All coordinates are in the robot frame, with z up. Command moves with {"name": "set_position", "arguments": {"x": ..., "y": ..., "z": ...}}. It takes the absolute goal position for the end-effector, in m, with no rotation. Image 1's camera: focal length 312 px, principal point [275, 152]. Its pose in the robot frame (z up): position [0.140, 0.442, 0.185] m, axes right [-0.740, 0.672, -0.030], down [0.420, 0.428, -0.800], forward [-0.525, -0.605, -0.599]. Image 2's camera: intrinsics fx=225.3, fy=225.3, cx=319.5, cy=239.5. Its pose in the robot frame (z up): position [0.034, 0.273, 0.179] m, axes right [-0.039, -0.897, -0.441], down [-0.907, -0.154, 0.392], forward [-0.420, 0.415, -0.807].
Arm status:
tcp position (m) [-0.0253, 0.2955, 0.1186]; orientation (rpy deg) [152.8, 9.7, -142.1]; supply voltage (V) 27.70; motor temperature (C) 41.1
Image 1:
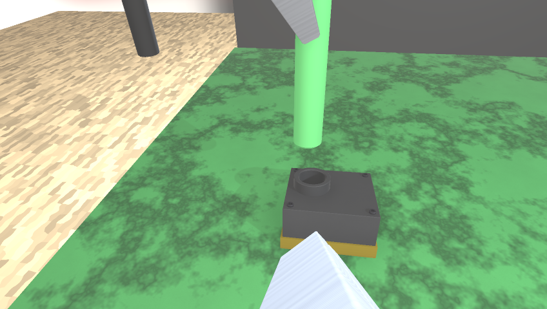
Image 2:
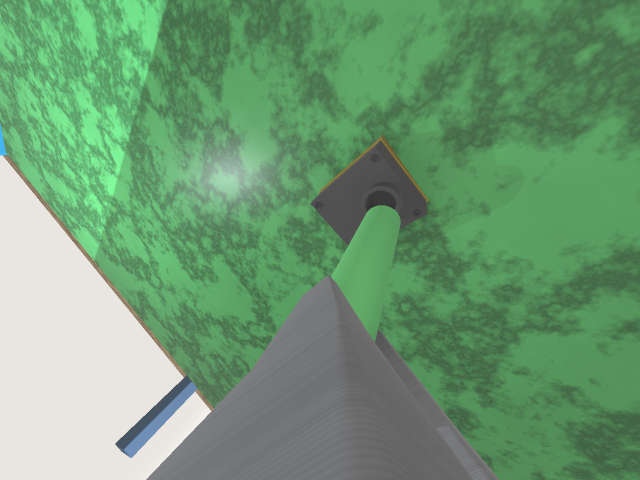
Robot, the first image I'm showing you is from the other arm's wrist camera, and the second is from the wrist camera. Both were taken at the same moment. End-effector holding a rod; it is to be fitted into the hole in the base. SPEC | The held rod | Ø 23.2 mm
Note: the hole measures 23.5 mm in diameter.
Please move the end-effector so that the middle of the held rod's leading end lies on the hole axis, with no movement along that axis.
{"name": "set_position", "arguments": {"x": -0.0284, "y": 0.3003, "z": 0.1187}}
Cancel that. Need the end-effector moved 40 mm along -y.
{"name": "set_position", "arguments": {"x": -0.0253, "y": 0.2555, "z": 0.1186}}
